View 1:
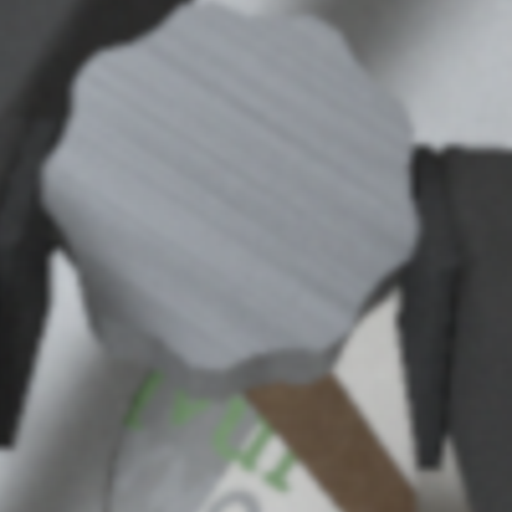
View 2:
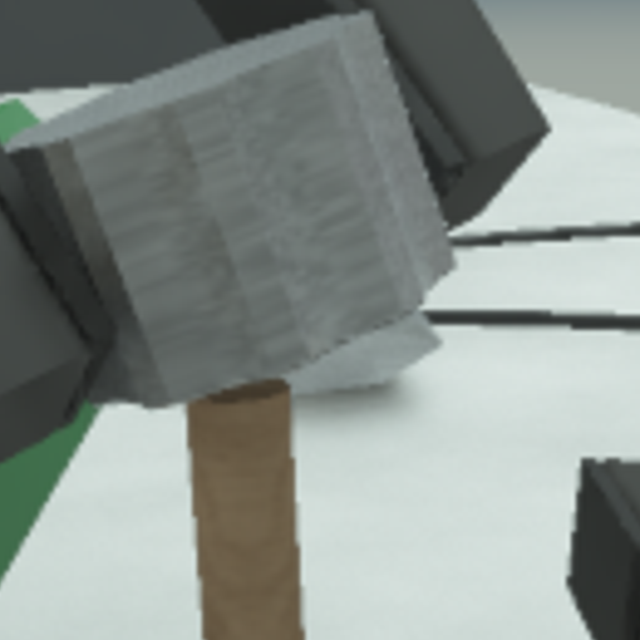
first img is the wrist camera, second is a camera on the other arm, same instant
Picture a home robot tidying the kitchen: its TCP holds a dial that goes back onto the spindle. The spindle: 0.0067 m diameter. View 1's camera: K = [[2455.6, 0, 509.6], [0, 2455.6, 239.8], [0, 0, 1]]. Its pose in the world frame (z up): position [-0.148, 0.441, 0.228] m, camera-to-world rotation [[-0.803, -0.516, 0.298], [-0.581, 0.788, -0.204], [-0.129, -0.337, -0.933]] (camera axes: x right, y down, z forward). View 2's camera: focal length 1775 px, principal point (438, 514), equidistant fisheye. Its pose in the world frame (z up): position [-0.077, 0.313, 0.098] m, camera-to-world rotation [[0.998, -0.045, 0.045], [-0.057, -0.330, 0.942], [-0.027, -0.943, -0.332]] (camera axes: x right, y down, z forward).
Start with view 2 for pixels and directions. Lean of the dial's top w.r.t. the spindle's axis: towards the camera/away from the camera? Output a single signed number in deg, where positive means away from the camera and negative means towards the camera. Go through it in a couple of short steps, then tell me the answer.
If it were straight, the dial would be seen about 77° from end-on
It's seen about 77° from end-on
Its top leans 77 - 77 = 0°
=> 0

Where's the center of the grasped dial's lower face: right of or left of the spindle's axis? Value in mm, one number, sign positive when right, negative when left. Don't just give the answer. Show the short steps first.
Bottom at (270, 328), spindle at (237, 388)
Gap along the axis ≈ 4.7 mm
Pushed straight on, it lands at (274, 403)
Its miss has a component of 36.2 px right
Scale that way ≈ 16.2 px/mm
Offset = 36.2 / 16.2 = 2.2 mm
=> 2.2

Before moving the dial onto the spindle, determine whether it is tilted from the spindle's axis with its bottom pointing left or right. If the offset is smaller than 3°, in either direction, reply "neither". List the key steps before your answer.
Bottom at (270, 328)
10 mm back along its center line: (212, 172)
If it were straight, that would be at (261, 162)
The difference has a component of 49.5 px left
At about 17.08 px/mm, that's 49.5 / 17.08 = 2.9 mm
Its top leans asin(2.9 / 10) = 17° that way, so its bottom points right
=> Right

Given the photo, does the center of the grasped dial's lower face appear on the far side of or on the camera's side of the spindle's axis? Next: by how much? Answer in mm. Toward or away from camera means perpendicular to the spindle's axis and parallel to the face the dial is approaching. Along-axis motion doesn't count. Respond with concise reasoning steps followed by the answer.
View 2: bottom at (270, 328), spindle at (237, 388)
View 1: bottom at (232, 231), spindle at (240, 317)
Let g be the gap along the axis, d the offset away from view 2's camera, and s the offset to the right in view 2
s ≈ 2.2 mm
In view 2 it looks 3.5 mm out along the axis: 0.97 g + 0.26 d = 3.5
In view 1 it looks 3.1 mm across the axis (right is positive): -0.94 d - 0.35 s = 3.1
Solving: g = 4.7 mm, d = -4.1 mm
=> 4.1 mm to the camera's side

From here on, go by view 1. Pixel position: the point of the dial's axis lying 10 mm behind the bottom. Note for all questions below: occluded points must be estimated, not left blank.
(233, 201)

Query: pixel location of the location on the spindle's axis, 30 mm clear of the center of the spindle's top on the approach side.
(121, 160)

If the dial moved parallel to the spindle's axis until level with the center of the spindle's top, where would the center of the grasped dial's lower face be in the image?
(247, 254)

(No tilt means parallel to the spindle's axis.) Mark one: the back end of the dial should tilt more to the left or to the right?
left
